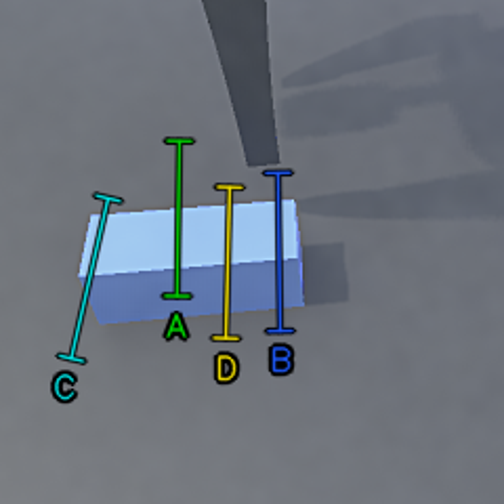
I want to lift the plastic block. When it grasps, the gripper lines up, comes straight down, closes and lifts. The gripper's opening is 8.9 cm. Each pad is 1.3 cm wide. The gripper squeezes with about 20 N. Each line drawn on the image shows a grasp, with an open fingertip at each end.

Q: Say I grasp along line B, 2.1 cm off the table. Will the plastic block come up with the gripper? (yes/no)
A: yes
